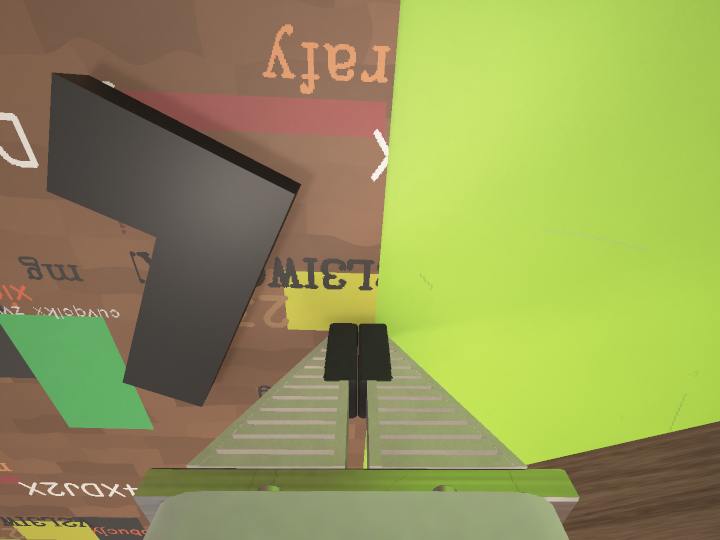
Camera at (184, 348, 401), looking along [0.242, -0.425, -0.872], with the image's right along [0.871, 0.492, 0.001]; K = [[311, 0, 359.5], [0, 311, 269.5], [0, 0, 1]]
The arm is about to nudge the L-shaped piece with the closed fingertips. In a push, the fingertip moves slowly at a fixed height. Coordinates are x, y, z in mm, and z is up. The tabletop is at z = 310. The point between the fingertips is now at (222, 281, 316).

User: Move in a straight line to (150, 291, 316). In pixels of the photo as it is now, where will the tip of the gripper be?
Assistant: (160, 223)

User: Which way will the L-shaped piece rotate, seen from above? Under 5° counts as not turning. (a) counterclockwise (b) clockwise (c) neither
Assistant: a
